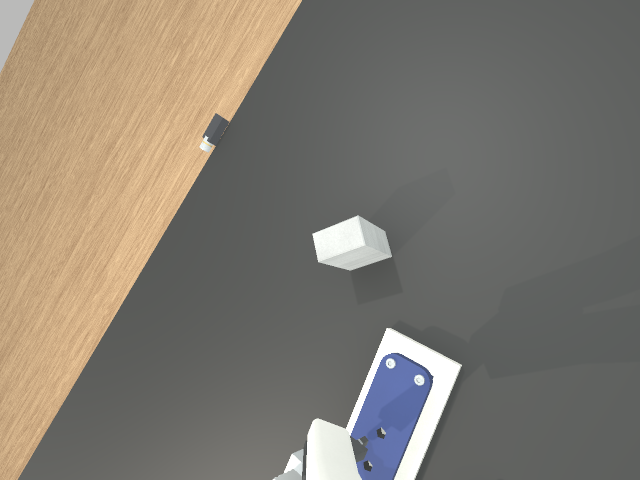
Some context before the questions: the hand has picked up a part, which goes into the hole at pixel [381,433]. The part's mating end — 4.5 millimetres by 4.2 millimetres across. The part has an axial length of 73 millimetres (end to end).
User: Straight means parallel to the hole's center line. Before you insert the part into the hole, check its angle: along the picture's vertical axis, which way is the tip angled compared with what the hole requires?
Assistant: Down
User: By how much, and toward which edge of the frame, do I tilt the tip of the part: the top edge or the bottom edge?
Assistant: 4° toward the top edge
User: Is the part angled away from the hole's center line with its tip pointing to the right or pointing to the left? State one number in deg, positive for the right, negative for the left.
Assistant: 0
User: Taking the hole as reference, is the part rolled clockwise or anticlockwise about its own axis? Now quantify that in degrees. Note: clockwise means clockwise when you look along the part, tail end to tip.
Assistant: Can't tell exactly from this view: somewhere between 24° clockwise and 4° anticlockwise. A closer look or another angle would help.
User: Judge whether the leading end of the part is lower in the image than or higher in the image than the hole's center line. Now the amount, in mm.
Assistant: 4.0 mm lower
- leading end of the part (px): x=365, y=440
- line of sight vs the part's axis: 27°
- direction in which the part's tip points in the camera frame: [0.51, 0.25, 0.83]
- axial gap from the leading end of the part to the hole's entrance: 1.9 mm
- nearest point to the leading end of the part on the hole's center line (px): x=379, y=434
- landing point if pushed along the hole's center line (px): x=366, y=439
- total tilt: 4°
